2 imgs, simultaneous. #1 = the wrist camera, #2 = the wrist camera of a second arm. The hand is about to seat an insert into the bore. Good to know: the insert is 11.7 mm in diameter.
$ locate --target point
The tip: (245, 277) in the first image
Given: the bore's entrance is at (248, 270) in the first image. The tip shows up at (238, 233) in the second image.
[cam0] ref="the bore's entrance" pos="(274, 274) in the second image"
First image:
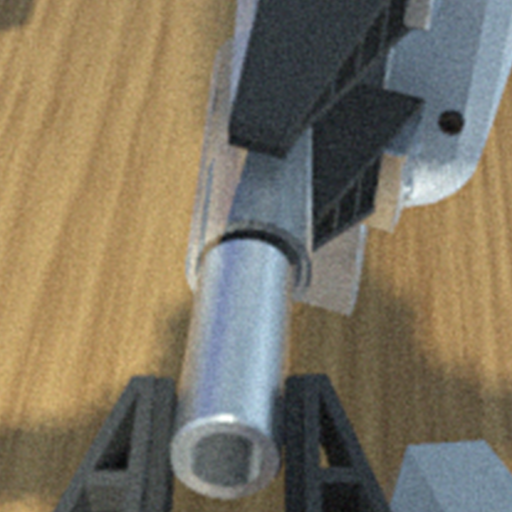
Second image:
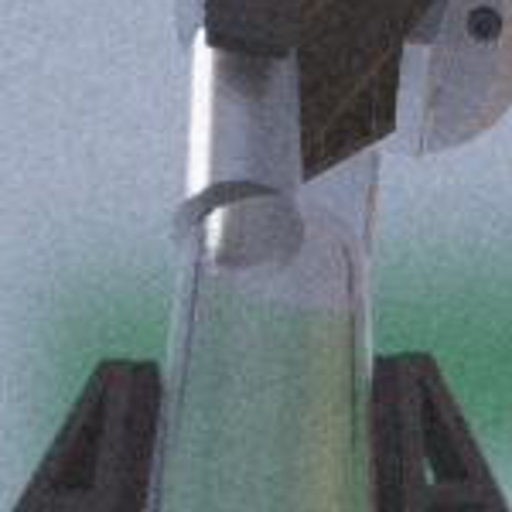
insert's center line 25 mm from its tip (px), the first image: (229, 425)
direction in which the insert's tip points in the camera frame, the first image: [0.00, -0.50, 0.86]
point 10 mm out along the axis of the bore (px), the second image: (277, 207)
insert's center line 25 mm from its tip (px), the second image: (241, 86)
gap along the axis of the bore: 6 mm
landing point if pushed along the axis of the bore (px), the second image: (234, 271)
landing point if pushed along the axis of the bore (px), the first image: (247, 249)

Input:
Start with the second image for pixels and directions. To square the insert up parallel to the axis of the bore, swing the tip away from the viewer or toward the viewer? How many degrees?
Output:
toward, 1.3 deg

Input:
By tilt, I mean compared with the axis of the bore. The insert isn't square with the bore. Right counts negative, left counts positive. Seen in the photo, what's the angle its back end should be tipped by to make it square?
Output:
-2.0°

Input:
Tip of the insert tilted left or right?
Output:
Right

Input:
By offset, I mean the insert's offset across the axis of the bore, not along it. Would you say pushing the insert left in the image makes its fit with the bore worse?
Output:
Yes

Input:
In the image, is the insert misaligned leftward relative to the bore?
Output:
Yes
